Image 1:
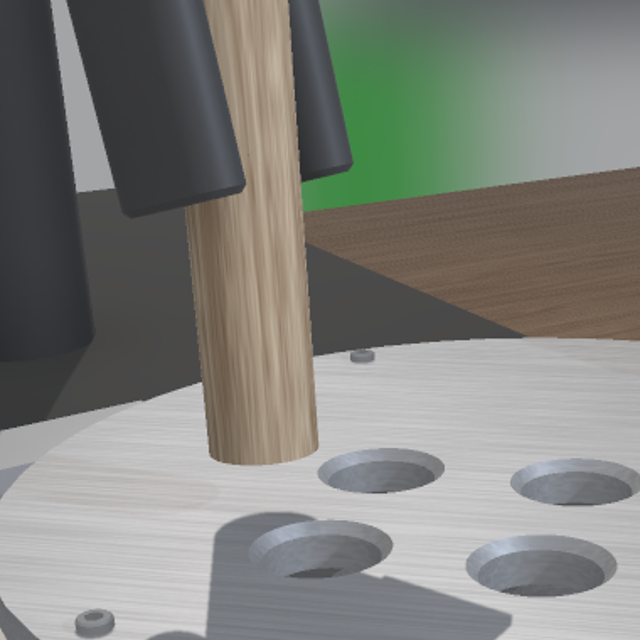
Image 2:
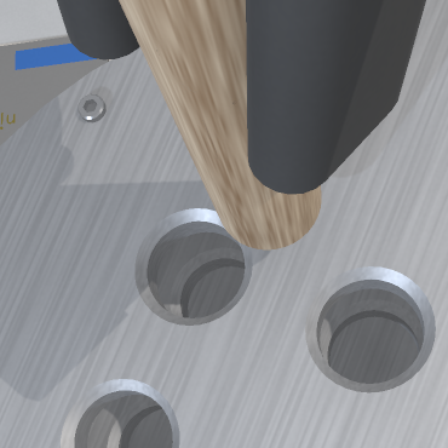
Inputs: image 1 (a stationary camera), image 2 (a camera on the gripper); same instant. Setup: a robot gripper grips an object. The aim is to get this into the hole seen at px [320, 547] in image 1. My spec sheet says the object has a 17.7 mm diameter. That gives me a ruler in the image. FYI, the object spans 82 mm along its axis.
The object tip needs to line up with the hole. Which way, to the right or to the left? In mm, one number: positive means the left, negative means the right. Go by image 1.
-7.7

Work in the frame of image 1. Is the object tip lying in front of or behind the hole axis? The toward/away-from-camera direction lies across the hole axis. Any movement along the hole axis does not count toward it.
behind

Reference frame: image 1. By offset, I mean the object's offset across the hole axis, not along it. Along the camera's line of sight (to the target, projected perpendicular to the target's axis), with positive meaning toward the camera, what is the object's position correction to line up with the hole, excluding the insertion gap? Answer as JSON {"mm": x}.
{"mm": 15.9}

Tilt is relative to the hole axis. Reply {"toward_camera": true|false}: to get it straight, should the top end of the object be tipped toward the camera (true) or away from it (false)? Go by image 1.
{"toward_camera": true}

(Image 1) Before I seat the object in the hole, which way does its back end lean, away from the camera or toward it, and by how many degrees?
Away from the camera, by 3.4 degrees.

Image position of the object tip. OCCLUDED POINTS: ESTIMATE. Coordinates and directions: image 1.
(264, 449)

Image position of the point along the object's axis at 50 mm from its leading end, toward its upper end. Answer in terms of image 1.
(236, 123)

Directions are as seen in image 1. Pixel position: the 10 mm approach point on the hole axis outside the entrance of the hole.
(316, 487)

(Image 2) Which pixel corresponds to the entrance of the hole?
(192, 266)

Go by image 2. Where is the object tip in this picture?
(268, 199)

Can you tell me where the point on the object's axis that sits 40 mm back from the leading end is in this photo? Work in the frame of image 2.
(232, 61)

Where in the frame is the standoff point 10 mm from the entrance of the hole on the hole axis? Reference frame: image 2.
(177, 248)

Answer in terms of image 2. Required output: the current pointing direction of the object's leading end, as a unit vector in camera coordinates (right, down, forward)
[0.11, 0.18, 0.98]

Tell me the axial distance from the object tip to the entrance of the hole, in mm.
11.1 mm

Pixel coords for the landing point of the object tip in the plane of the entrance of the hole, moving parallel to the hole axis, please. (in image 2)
(278, 223)

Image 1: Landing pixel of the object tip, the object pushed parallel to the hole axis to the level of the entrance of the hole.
(269, 513)
